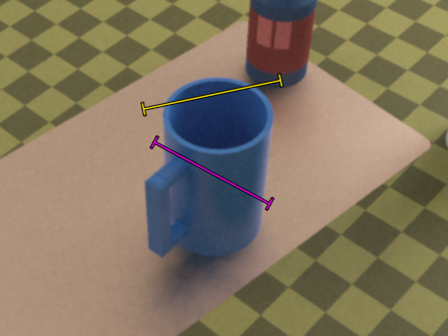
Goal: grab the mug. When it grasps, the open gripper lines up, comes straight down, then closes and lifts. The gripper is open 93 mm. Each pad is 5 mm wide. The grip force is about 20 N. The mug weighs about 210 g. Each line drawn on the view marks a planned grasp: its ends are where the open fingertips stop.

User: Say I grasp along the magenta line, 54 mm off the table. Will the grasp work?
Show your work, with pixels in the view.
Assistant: Open fingertips: (154, 142) and (269, 203)
Way in: clear.
The fingers overlap it by 47 mm from their tips.
Width at the pads: 66 mm
Once gripped, the pads press on it about 10° from head-on.
Weight: about 210 g
Center of mass: (209, 181), 1 mm horizontally from the middle of where it's gripped
The pads can hold that.
Answer: Yes
